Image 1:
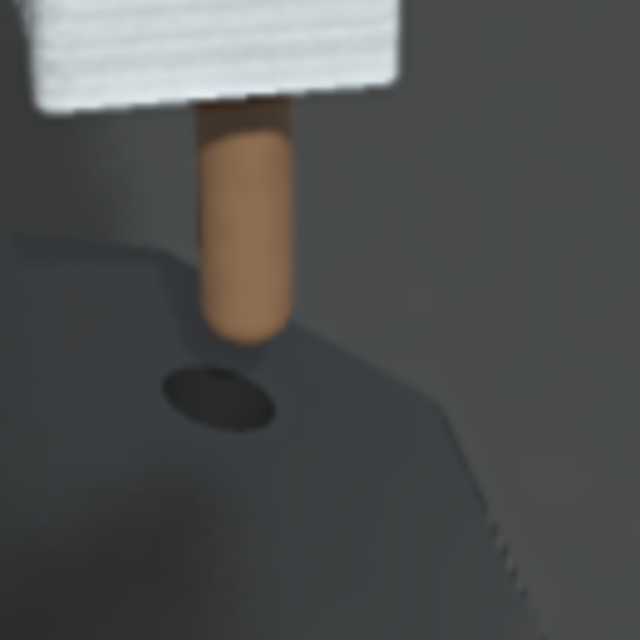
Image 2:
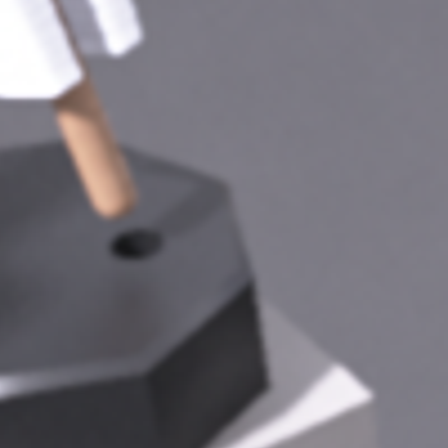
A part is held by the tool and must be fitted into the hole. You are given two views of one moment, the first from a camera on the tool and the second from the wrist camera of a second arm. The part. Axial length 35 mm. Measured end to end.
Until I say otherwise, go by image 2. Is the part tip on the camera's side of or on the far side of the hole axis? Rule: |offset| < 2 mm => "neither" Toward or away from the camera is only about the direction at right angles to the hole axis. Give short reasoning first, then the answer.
Image 2: tip at (122, 215), hole at (136, 244)
Image 1: tip at (247, 338), hole at (219, 398)
Let g be the gap along the axis, d the offset away from image 2's camera, and s the offset to the right in image 2
s ≈ -1.0 mm
In image 2 it looks 3.6 mm out along the axis: 0.84 g + 0.55 d = 3.6
In image 1 it looks 0.5 mm across the axis (right is positive): -0.9 d + 0.43 s = 0.5
Solving: g = 5.0 mm, d = -1.0 mm
Final answer: neither

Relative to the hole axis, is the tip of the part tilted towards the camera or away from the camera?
towards

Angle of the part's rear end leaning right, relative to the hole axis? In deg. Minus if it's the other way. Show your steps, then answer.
Tip at (122, 215)
10 mm back along its center line: (90, 137)
If it were straight, that would be at (107, 141)
The difference has a component of 15.8 px left
At about 8.74 px/mm, that's 15.8 / 8.74 = 1.8 mm
Its rear end leans asin(1.8 / 10) = 10° that way, so its tip points right
Final answer: -10
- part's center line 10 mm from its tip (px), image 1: (244, 179)
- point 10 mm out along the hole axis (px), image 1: (263, 247)
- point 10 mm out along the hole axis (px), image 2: (122, 172)
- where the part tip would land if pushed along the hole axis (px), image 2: (129, 250)
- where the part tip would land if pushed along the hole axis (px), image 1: (225, 412)
